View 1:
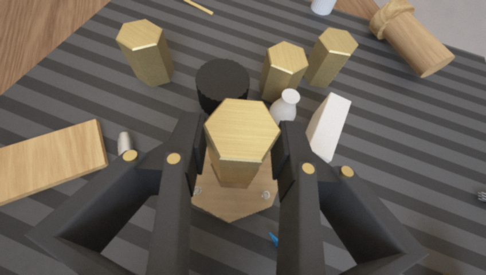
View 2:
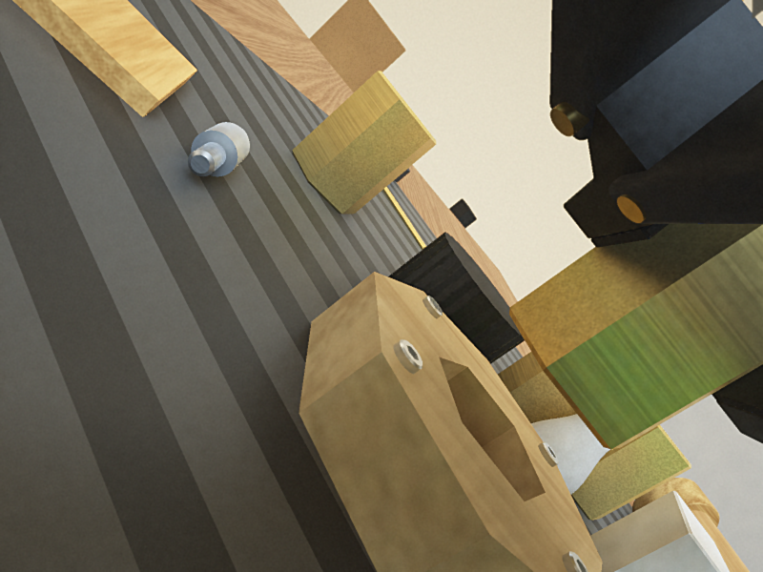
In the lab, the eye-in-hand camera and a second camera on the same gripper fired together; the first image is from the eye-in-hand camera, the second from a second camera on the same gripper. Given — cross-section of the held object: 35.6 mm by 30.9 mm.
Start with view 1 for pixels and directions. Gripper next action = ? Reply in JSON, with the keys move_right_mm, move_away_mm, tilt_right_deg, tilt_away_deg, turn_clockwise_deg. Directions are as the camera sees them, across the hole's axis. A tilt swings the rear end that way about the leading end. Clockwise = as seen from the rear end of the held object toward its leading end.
{"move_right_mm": 0.0, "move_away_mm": 0.0, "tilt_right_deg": 0, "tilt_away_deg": 0, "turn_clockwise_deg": 0}
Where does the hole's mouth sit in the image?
[235, 166]
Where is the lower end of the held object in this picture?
[236, 158]
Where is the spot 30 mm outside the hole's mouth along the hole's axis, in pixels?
[238, 151]
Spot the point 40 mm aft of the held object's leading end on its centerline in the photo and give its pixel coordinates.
[241, 131]
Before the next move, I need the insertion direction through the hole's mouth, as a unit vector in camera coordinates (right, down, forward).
[-0.09, 0.42, 0.90]
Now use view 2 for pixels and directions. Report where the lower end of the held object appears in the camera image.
[560, 380]
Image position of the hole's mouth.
[492, 424]
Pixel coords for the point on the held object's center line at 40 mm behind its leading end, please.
[750, 257]
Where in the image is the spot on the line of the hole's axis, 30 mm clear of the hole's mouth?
[618, 343]
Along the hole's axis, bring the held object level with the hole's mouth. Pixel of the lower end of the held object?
[492, 424]
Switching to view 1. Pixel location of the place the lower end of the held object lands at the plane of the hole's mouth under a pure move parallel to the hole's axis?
[235, 166]
